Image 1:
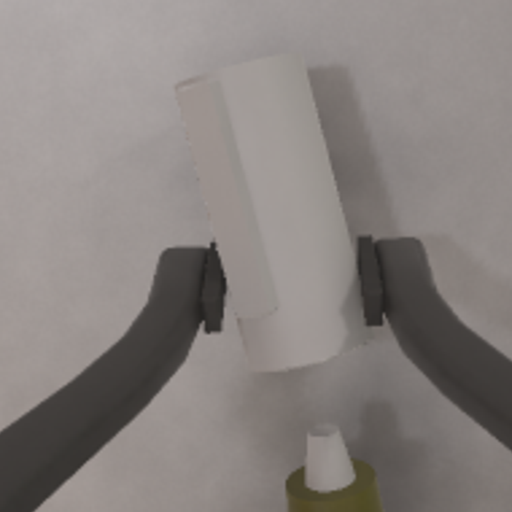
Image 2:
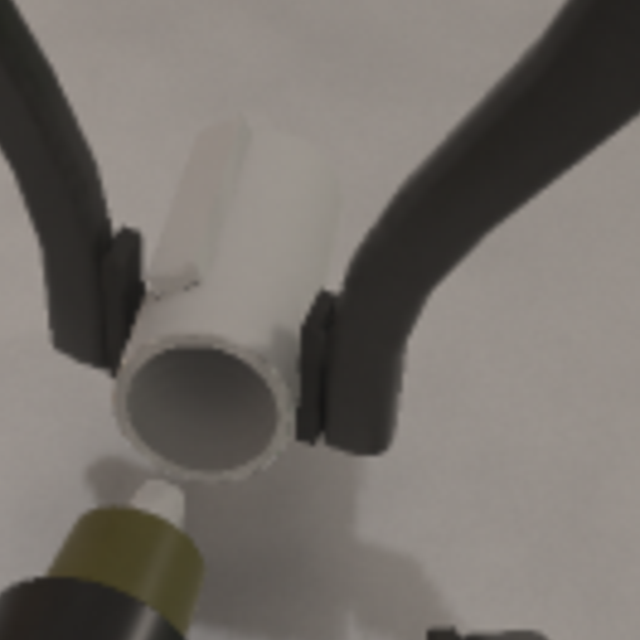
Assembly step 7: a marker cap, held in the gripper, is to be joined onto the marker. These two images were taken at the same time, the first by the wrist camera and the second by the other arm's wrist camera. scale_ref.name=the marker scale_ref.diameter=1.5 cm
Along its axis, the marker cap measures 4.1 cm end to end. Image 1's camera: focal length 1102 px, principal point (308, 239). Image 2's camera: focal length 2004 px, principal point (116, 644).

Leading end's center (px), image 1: (312, 352)
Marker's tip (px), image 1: (323, 430)
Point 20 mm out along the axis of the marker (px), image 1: (304, 300)
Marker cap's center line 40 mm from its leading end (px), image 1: (240, 79)
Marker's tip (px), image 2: (163, 496)
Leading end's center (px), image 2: (201, 410)
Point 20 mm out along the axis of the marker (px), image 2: (223, 357)
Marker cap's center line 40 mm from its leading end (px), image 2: (261, 207)
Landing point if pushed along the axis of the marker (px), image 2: (164, 496)
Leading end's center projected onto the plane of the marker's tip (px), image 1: (323, 430)
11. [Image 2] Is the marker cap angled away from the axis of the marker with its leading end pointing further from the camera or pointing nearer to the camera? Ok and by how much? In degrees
Nearer, 11°
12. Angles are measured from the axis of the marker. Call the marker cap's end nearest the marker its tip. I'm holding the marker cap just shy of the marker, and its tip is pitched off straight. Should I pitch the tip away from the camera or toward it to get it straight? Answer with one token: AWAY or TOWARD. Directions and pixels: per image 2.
AWAY
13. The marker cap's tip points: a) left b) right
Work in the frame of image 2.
b
